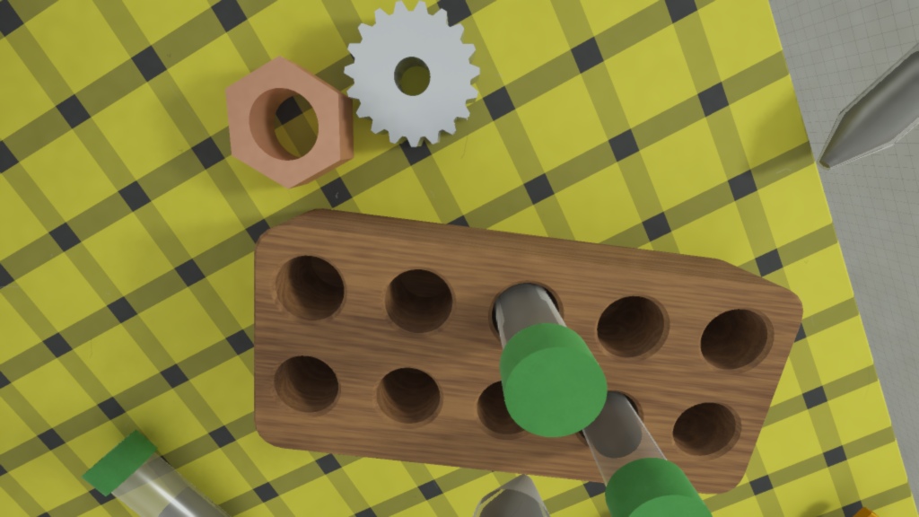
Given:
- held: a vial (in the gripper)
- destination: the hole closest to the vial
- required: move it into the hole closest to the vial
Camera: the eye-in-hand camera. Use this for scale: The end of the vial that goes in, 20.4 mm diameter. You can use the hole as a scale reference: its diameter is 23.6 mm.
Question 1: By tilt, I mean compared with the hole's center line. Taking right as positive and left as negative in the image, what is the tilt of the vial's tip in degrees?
15°
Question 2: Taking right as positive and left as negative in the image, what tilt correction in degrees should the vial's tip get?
-15°
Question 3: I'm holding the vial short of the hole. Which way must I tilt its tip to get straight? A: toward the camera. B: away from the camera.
A
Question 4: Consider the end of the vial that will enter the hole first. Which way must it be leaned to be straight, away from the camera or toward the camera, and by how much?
Toward the camera, 12°
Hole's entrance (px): [508, 409]
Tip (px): [524, 482]
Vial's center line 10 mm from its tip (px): [519, 505]
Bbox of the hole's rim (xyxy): [477, 381, 540, 436]
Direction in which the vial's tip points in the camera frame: [0.30, -0.11, 0.95]
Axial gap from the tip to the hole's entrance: 35 mm
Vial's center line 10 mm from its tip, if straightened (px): [530, 512]
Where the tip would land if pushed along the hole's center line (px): [510, 409]
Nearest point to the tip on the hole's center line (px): [522, 483]
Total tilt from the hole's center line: 19°
